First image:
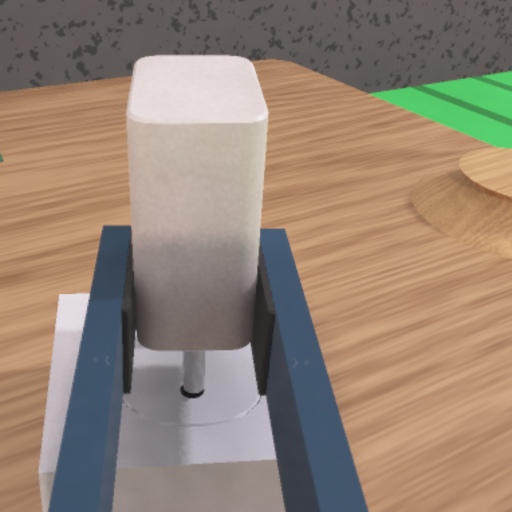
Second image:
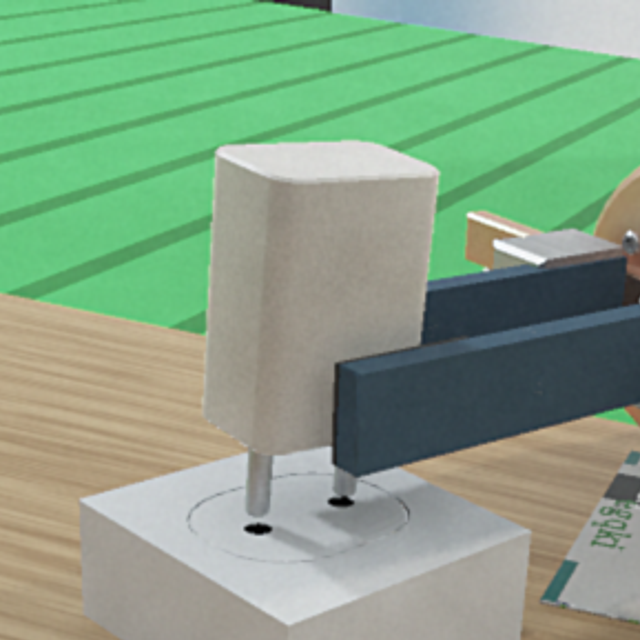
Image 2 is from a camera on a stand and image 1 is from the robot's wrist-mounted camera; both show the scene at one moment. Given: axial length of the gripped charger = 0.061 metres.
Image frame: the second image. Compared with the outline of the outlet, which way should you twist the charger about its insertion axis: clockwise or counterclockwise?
Twist it counterclockwise.
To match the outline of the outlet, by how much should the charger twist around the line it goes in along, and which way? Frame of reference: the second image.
Anticlockwise, 5°.
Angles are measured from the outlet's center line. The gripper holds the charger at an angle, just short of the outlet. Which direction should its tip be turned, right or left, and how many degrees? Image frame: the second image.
Right, 3 degrees
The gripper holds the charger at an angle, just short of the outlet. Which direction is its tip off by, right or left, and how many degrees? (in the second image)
Left, 3 degrees
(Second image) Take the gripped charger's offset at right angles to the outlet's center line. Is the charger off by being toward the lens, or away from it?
Away from the lens, 1.3 mm.
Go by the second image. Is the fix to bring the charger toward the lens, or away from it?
Toward the lens, 1.3 mm.
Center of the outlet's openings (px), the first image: (187,360)
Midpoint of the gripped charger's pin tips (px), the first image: (192,356)
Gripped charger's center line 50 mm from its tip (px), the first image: (194,145)
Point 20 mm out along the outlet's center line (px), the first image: (190,285)
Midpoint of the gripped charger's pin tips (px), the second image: (301,502)
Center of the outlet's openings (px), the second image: (300,515)
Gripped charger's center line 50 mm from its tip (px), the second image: (324,228)
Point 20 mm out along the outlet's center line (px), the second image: (303,410)
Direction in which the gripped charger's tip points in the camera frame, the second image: [-0.14, 0.90, 0.42]
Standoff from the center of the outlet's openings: 0.0019 m
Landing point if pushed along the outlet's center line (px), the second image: (301,512)
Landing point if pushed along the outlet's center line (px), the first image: (192,362)
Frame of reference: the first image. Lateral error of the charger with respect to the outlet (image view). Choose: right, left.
Right
